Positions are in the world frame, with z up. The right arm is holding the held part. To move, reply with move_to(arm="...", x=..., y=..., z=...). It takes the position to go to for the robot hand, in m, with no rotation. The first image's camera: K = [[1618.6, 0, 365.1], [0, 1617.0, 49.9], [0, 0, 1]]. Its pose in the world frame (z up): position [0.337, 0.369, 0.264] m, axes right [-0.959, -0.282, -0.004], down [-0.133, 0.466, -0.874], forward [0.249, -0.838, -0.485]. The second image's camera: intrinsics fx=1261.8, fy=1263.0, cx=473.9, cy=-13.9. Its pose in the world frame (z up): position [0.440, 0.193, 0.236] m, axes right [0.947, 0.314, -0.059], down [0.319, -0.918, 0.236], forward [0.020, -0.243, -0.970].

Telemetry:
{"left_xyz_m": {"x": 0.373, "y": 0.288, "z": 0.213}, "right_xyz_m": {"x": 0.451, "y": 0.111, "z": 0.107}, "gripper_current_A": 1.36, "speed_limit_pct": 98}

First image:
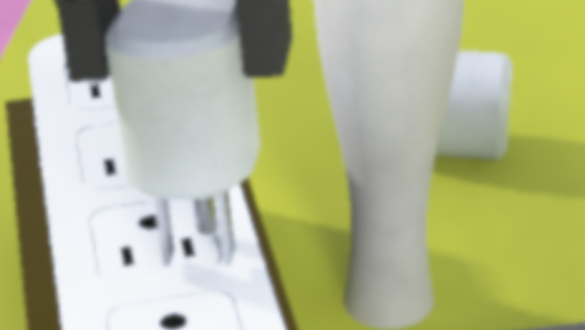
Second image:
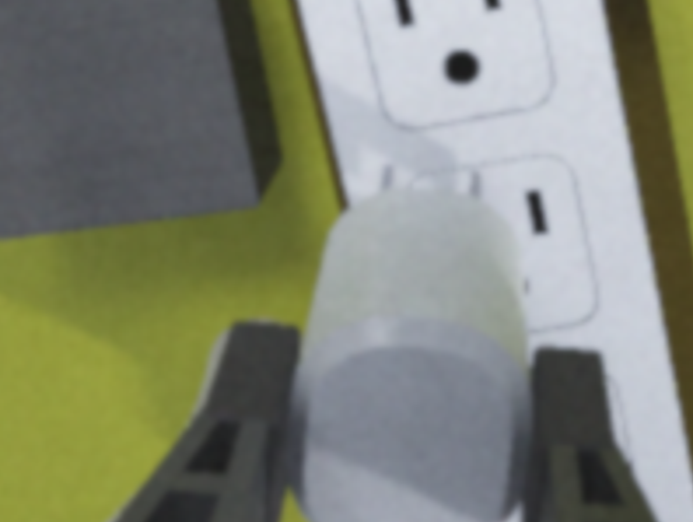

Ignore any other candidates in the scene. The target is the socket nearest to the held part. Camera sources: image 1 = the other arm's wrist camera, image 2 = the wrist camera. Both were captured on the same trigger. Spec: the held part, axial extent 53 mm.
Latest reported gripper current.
1.36 A

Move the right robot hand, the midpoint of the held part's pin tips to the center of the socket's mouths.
move_to(arm="right", x=0.463, y=0.109, z=0.105)
